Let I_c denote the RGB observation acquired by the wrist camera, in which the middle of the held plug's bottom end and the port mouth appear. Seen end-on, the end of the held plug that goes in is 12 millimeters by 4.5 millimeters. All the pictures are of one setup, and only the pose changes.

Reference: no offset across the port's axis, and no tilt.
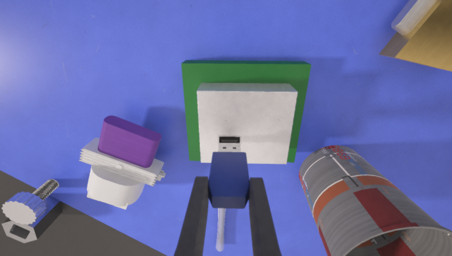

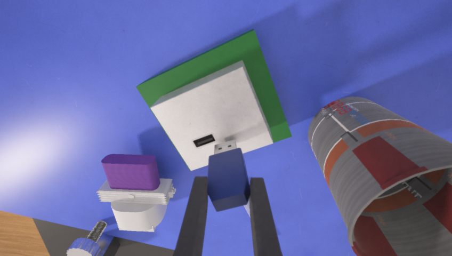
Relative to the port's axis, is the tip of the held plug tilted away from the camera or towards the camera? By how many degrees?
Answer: away, 2 deg
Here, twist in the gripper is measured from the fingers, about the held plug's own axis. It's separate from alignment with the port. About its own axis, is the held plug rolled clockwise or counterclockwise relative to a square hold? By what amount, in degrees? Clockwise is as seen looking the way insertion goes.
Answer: counterclockwise, 17 deg
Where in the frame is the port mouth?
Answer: (204, 140)
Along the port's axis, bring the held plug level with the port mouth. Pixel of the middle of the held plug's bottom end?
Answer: (225, 143)

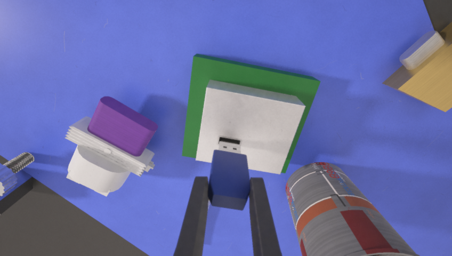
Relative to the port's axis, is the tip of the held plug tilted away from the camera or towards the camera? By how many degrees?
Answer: 0 deg
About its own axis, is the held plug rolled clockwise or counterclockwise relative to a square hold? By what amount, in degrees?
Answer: clockwise, 10 deg
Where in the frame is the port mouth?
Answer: (229, 142)
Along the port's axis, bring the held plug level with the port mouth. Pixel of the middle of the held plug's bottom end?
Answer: (229, 141)

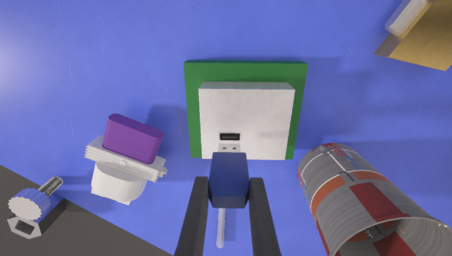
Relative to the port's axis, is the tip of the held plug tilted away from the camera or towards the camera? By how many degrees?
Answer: 0 deg
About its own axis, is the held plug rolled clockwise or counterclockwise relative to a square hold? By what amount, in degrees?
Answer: 0 deg
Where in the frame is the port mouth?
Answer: (229, 136)
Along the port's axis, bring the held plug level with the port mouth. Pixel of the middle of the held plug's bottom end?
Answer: (229, 136)

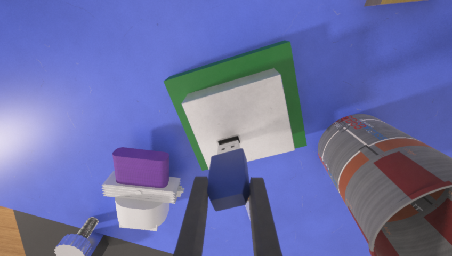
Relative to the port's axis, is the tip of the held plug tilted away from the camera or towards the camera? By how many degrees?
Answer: 0 deg
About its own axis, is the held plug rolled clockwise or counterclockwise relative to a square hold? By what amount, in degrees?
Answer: counterclockwise, 19 deg
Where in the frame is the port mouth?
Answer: (229, 141)
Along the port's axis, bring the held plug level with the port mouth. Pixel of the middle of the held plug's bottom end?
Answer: (229, 142)

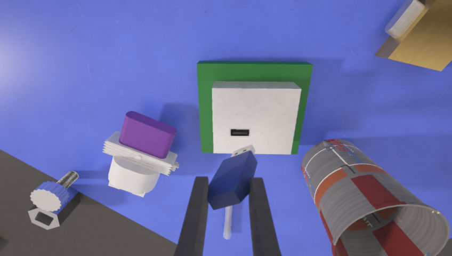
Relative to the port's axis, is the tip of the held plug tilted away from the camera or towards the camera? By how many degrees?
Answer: away, 6 deg
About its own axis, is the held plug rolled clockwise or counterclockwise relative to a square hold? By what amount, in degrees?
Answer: counterclockwise, 30 deg
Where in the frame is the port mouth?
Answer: (239, 132)
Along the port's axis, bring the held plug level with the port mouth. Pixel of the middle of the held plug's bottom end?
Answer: (242, 132)

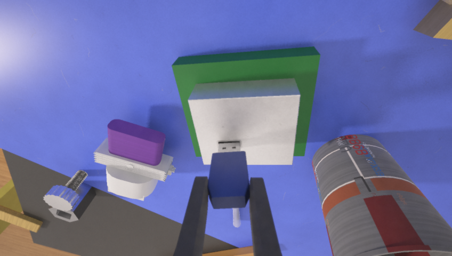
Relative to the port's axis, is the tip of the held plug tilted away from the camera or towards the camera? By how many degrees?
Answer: away, 12 deg
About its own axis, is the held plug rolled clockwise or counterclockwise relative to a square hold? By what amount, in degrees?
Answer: counterclockwise, 5 deg
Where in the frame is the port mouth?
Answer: (229, 144)
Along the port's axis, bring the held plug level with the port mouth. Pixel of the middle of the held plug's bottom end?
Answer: (229, 144)
